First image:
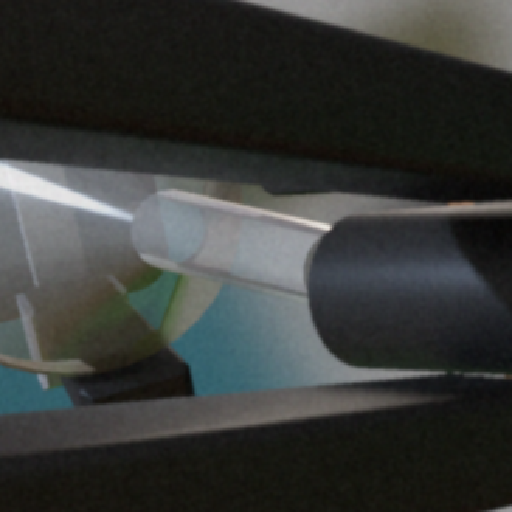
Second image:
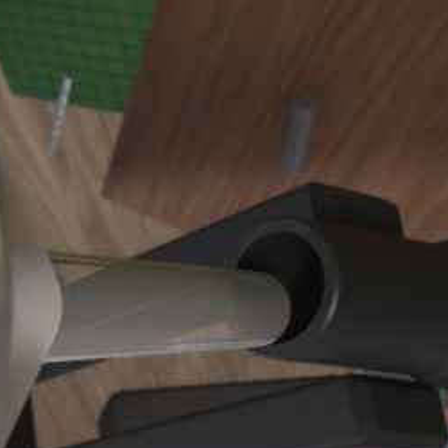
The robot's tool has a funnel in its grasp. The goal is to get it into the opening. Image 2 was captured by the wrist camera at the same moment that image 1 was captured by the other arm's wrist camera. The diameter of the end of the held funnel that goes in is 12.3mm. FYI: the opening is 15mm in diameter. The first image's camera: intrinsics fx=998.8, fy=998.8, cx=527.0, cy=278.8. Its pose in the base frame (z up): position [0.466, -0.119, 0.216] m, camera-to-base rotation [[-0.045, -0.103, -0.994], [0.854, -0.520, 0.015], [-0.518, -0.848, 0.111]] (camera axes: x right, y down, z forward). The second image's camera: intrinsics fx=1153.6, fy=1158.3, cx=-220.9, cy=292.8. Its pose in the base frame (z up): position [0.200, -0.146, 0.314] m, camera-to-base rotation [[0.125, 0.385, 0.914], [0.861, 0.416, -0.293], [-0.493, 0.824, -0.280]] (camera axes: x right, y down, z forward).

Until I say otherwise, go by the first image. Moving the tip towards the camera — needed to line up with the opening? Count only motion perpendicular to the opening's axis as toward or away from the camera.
no
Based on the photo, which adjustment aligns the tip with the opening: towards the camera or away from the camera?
away
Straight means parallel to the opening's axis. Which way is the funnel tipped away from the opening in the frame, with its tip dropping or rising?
dropping
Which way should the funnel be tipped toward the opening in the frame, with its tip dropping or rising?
rising
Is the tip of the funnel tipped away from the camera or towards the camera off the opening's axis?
towards
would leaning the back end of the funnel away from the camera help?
no
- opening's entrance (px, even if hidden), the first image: [364, 290]
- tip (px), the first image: [339, 270]
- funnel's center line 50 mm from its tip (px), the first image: [166, 228]
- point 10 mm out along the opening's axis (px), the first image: [307, 291]
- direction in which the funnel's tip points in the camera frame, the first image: [0.68, 0.14, -0.72]
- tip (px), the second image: [254, 309]
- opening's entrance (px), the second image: [275, 287]
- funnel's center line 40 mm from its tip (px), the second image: [64, 306]
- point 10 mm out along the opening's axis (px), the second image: [219, 278]
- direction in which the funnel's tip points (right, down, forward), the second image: [0.78, 0.02, 0.62]
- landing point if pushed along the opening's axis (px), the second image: [263, 310]
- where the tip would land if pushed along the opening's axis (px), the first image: [349, 270]
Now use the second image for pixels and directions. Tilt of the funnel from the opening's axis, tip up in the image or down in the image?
up
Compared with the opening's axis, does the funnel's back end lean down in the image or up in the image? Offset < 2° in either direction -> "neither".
down
